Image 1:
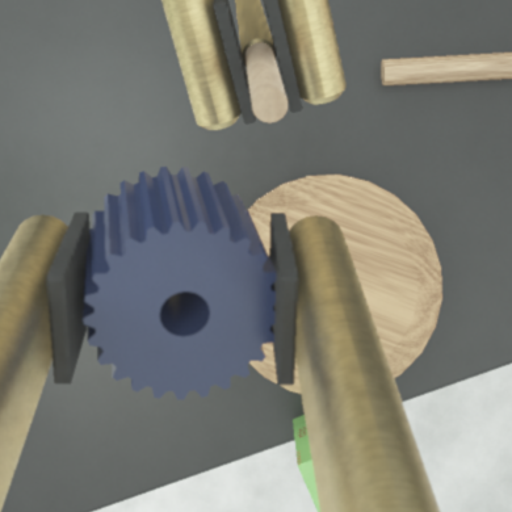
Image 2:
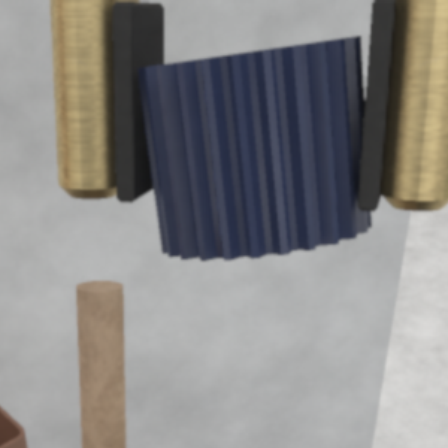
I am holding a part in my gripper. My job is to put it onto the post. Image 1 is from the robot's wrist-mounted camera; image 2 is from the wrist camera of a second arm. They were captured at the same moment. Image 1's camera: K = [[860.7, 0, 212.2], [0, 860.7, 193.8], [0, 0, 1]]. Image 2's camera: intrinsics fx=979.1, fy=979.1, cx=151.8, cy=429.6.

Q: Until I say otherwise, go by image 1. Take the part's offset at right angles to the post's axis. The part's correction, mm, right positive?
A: 16 mm
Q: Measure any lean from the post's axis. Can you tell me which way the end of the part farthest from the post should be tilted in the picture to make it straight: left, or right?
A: Left
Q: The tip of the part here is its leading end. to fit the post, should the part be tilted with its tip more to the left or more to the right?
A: right
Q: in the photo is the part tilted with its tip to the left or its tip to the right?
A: left
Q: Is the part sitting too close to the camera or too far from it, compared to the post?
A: Too far
